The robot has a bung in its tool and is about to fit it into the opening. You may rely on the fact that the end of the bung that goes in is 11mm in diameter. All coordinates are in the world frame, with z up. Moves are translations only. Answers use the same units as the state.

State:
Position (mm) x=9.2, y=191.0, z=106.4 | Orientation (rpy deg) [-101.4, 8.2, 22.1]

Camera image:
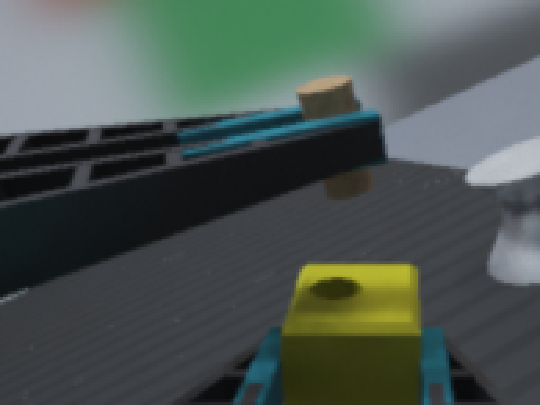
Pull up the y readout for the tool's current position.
191.0
